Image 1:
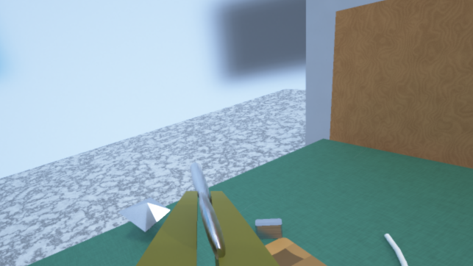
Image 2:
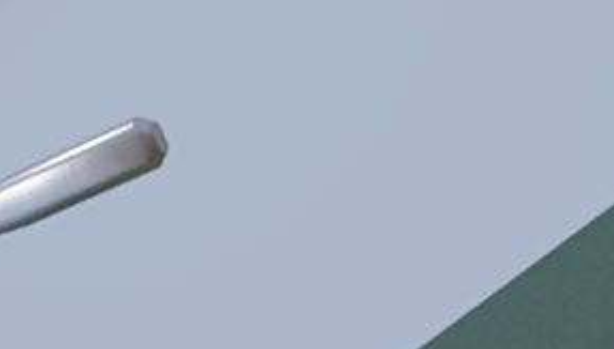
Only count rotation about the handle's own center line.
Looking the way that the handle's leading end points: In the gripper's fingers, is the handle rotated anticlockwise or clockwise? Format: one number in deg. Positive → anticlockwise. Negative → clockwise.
+18
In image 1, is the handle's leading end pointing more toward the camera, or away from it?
Away
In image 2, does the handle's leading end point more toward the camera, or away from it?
Toward
